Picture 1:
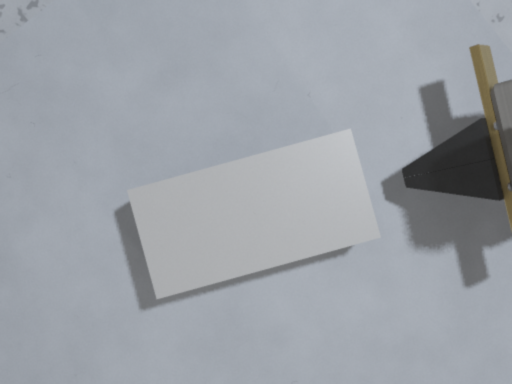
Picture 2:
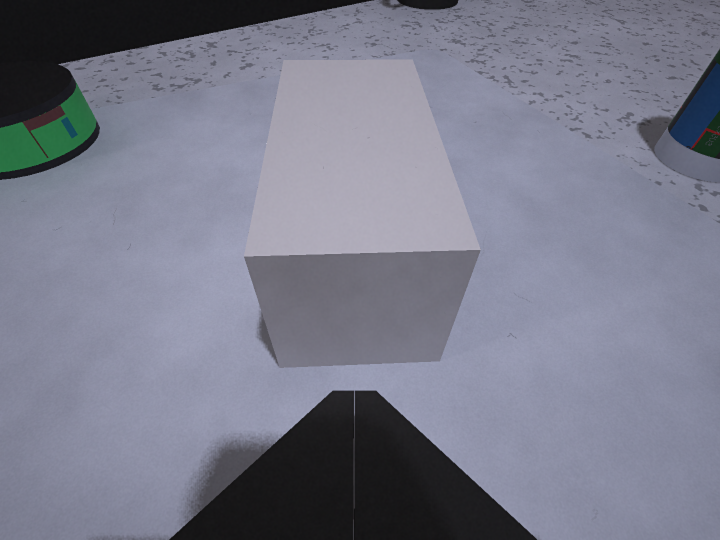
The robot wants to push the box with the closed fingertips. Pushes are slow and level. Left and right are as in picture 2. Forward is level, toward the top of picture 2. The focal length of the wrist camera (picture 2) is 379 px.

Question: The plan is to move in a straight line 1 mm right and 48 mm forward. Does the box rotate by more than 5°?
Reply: No.

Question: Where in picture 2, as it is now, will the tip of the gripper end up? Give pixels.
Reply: (357, 269)

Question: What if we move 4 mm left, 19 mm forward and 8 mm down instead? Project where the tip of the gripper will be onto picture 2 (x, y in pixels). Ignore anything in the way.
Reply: (342, 352)
